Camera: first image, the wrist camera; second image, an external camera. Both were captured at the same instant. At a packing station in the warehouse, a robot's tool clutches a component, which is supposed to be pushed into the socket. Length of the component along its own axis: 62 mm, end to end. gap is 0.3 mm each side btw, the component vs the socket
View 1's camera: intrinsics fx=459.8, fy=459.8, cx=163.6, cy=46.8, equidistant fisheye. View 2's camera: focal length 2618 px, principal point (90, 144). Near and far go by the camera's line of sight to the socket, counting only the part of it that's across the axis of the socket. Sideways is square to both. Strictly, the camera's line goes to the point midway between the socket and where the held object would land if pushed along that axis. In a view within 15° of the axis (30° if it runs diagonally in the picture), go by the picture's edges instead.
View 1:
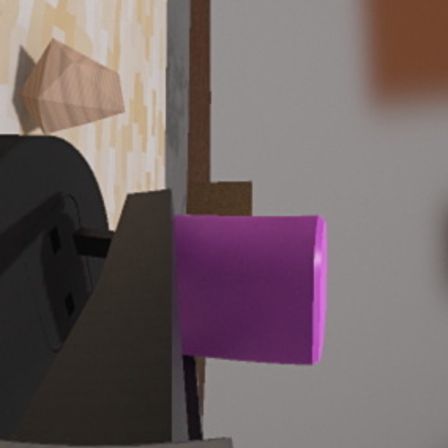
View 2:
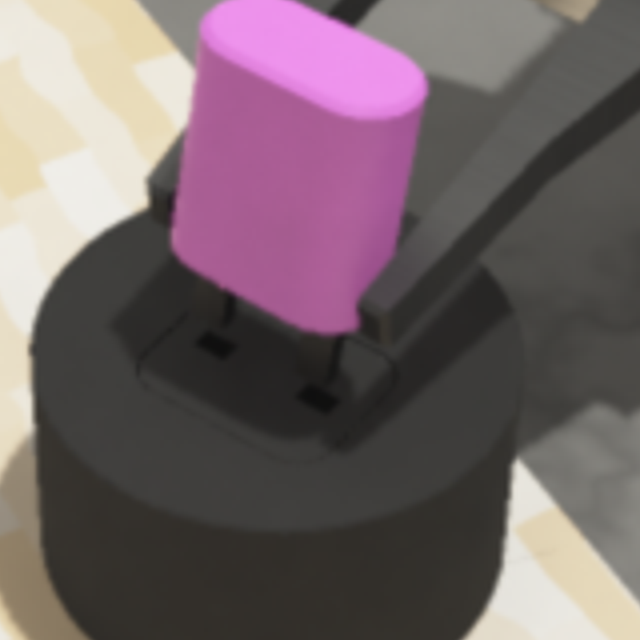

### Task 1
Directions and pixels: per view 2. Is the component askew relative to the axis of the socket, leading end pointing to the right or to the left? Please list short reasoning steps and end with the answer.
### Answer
Leading end at (263, 347)
50 mm back along its center line: (303, 111)
If it were straight, that would be at (267, 126)
The difference has a component of 36.2 px to the right
At about 6.21 px/mm, that's 36.2 / 6.21 = 5.8 mm
Its tail end leans asin(5.8 / 50) = 7° that way, so its leading end points to the left
So: left

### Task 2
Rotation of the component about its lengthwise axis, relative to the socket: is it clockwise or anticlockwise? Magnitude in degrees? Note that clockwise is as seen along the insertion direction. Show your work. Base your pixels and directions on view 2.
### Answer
Across its leading end, its midline runs from (198, 311) to (330, 385)
Matched to the socket, that would run from (198, 311) to (330, 385)
So it's rolled about 0°
So: 0°

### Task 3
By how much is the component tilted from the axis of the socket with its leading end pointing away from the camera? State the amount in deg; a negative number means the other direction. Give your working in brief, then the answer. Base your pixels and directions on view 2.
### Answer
Leading end at (263, 347)
50 mm back along its center line: (303, 111)
If it were straight, that would be at (267, 126)
The difference has a component of 17.5 px further from the camera
At about 3.96 px/mm, that's 17.5 / 3.96 = 4.4 mm
Its tail end leans asin(4.4 / 50) = 5° that way, so its leading end points nearer to the camera
So: -5
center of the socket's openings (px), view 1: (62, 273)
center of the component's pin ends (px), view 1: (85, 274)
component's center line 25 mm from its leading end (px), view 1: (171, 286)
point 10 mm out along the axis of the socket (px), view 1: (96, 277)
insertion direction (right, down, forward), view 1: [-0.97, 0.07, 0.24]
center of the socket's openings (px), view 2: (266, 371)
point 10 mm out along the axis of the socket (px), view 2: (267, 330)
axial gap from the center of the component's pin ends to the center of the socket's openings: 6.6 mm
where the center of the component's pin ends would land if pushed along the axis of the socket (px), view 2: (262, 374)
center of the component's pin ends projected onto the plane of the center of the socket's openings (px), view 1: (64, 272)

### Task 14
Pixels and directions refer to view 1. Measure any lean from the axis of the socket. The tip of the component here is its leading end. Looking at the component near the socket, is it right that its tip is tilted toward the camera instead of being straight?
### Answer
No

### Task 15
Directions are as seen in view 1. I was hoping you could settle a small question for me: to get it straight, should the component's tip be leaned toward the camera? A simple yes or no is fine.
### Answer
Yes

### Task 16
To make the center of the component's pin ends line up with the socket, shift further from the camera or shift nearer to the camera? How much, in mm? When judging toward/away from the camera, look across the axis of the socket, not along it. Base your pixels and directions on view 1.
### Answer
nearer, 0.8 mm
